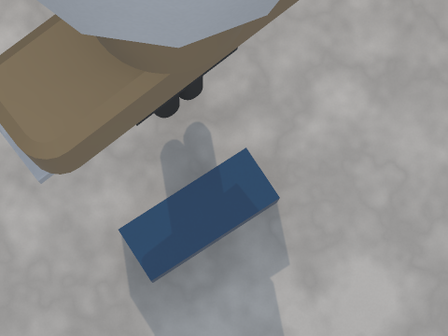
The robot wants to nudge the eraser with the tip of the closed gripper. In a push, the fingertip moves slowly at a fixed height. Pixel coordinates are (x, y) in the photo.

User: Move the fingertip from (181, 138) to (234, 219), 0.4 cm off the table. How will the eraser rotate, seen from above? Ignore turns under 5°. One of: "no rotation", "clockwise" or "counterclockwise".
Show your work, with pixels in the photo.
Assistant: In the photo, it goes mostly down.
The center of mass is at (199, 215).
The push's line passes right of the center of mass.
Pushing down, right of the center of mass, turns it clockwise.
Answer: clockwise
